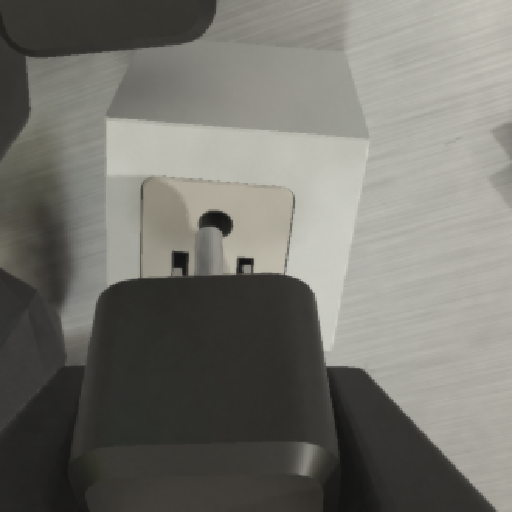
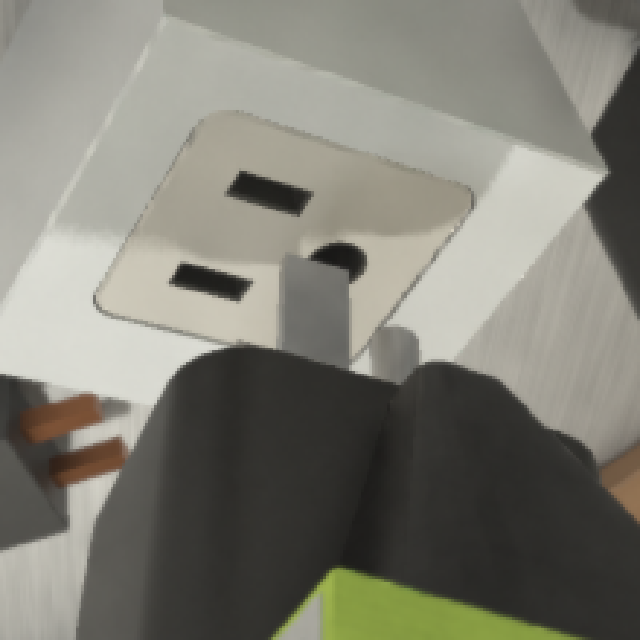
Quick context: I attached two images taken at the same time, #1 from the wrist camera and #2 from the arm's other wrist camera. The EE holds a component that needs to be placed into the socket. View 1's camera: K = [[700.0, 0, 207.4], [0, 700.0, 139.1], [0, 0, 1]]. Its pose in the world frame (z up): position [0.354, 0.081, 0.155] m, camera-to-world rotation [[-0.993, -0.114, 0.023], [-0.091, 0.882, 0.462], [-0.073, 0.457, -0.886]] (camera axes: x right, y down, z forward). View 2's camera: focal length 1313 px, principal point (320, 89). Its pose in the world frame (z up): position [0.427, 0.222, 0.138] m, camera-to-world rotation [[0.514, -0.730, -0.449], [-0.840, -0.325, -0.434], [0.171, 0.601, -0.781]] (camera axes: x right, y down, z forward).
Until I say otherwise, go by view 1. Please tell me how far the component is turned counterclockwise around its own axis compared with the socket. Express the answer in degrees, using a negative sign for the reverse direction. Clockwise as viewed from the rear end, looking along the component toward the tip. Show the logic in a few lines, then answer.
Across its tip, its midline runs from (171, 259) to (250, 256)
Matched to the socket, that would run from (171, 256) to (250, 259)
So it's rolled about 7° counterclockwise
Final answer: 7
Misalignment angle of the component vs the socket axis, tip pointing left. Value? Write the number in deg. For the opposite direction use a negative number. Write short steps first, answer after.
Tip at (211, 257)
30 mm back along its center line: (210, 409)
If it were straight, that would be at (196, 386)
The difference has a component of 16.7 px right
At about 6.99 px/mm, that's 16.7 / 6.99 = 2.4 mm
Its rear end leans asin(2.4 / 30) = 5° that way, so its tip points left
Final answer: 5
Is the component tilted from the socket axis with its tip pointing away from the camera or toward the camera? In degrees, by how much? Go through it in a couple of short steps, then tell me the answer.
Tip at (211, 257)
30 mm back along its center line: (210, 409)
If it were straight, that would be at (196, 386)
The difference has a component of 23.8 px away from the camera
At about 5.01 px/mm, that's 23.8 / 5.01 = 4.8 mm
Its rear end leans asin(4.8 / 30) = 9° that way, so its tip points toward the camera
Final answer: 9° toward
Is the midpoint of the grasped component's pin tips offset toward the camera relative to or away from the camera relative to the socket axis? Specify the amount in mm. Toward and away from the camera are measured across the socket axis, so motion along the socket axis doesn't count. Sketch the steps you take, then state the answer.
View 1: tip at (211, 257), socket at (213, 250)
View 2: tip at (338, 322), socket at (285, 251)
Let g be the gap along the axis, d the offset away from view 1's camera, and s the offset to the right in view 1
s ≈ -0.3 mm
In view 1 it looks 1.4 mm out along the axis: 0.59 g + 0.8 d = 1.4
In view 2 it looks 7.8 mm out along the axis: 0.71 g - 0.44 d + 0.55 s = 7.8
Solving: g = 8.4 mm, d = -4.5 mm
Final answer: 4.5 mm toward
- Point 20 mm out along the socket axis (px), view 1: (205, 321)
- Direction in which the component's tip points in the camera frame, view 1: [0.01, -0.60, 0.80]
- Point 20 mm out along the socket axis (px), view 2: (319, 409)
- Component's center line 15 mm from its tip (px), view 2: (339, 449)
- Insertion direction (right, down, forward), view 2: [-0.17, -0.60, 0.78]
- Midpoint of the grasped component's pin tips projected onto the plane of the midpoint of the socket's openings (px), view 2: (323, 261)
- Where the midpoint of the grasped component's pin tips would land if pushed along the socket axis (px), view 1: (214, 231)
